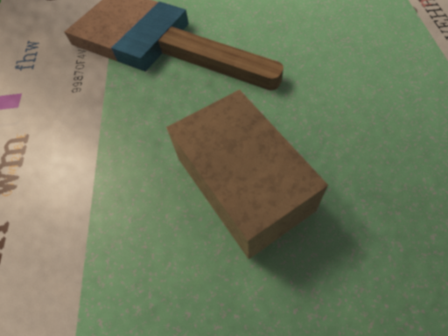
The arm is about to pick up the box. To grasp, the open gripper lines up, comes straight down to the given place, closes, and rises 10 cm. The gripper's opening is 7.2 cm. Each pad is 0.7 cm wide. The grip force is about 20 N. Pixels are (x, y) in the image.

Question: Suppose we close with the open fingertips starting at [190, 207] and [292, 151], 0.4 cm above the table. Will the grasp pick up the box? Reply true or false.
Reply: true
